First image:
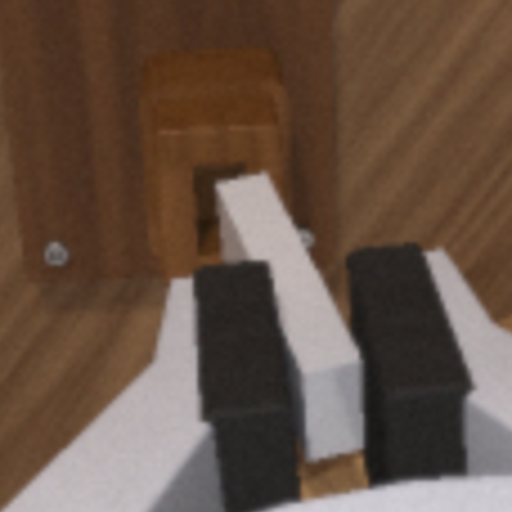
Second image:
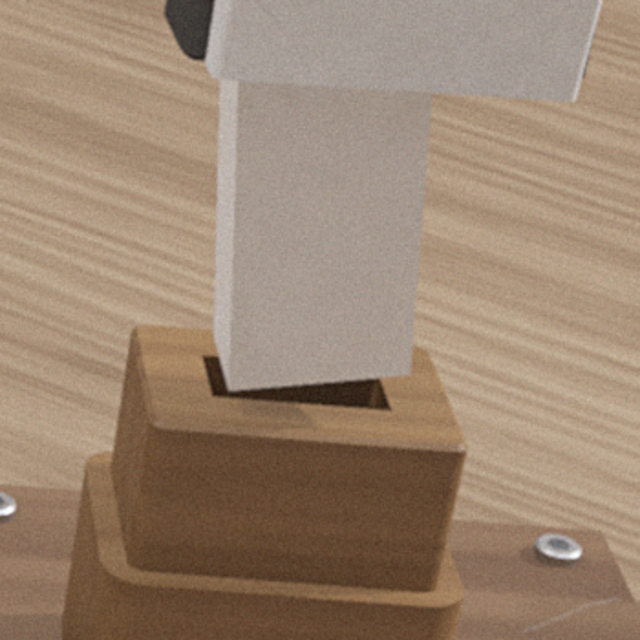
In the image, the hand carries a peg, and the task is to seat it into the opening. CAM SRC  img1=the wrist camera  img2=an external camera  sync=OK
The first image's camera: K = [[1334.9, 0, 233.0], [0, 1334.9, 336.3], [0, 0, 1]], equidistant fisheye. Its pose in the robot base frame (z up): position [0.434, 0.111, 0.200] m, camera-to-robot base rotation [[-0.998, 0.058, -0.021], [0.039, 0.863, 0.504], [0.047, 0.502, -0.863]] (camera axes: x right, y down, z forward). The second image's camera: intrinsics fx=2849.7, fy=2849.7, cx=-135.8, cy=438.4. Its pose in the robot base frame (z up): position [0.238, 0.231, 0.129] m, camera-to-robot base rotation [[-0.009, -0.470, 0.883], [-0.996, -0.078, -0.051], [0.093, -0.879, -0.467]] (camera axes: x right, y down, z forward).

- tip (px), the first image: (244, 219)
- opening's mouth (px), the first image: (221, 209)
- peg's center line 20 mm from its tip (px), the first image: (285, 308)
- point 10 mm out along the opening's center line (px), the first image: (224, 241)
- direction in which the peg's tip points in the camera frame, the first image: [-0.25, -0.60, 0.76]
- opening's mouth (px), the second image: (295, 382)
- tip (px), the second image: (310, 354)
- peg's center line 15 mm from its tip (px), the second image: (319, 187)
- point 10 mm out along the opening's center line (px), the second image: (317, 262)
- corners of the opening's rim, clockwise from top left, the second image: (201, 355), (376, 369), (392, 411), (212, 396)
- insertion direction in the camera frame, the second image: [-0.09, 0.88, 0.47]
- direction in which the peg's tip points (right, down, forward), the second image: [0.06, 0.77, 0.63]
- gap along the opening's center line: 4 mm
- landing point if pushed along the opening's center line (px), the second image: (302, 400)
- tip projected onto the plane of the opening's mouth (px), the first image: (242, 207)
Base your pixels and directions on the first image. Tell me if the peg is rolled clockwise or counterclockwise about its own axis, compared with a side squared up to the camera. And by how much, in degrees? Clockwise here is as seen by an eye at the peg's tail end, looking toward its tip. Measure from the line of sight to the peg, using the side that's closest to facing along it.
16° clockwise
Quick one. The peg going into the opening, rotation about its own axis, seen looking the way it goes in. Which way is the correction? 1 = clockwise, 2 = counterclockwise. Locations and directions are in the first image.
1
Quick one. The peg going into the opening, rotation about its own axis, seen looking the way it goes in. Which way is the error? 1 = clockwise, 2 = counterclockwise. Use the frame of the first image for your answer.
2
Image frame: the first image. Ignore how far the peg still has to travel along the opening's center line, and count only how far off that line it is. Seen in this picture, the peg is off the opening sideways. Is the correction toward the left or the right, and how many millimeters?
Toward the left, 3 mm
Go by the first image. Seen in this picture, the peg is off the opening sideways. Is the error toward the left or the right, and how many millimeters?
Toward the right, 3 mm
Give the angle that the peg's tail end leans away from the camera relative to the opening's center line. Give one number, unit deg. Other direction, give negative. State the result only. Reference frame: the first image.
9
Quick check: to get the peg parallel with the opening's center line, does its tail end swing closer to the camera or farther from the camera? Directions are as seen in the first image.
closer
